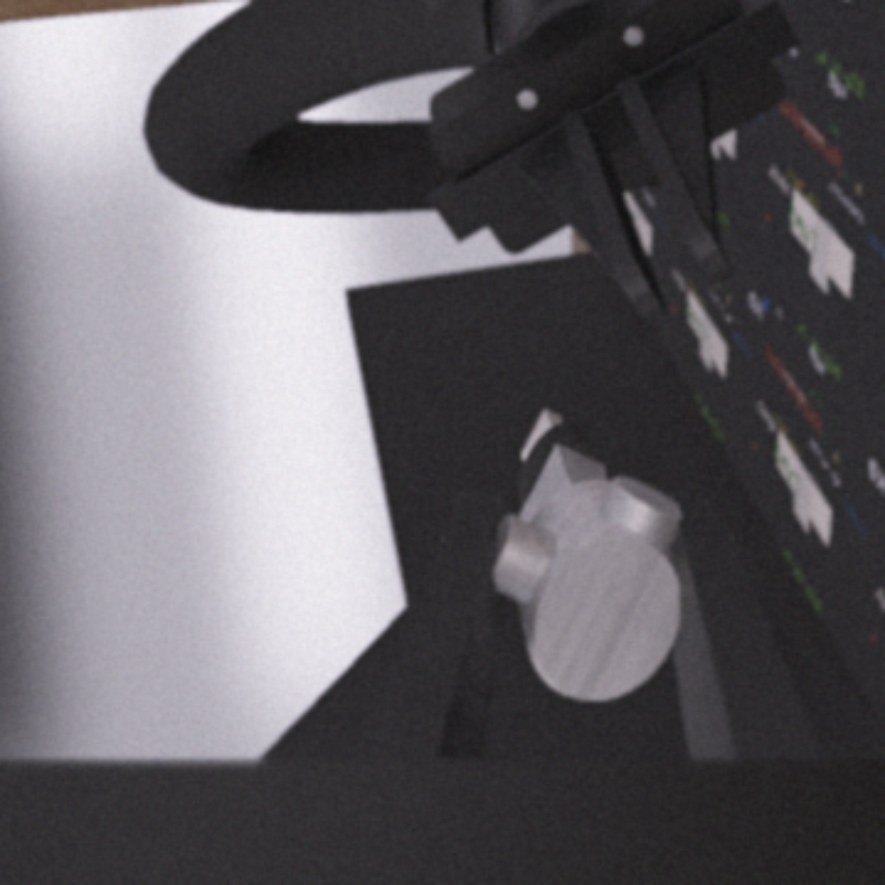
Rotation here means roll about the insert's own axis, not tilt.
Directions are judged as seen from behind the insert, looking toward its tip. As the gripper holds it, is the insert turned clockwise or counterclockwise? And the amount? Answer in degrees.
Clockwise, 27°
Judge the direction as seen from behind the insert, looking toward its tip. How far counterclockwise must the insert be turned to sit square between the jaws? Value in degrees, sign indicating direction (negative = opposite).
27
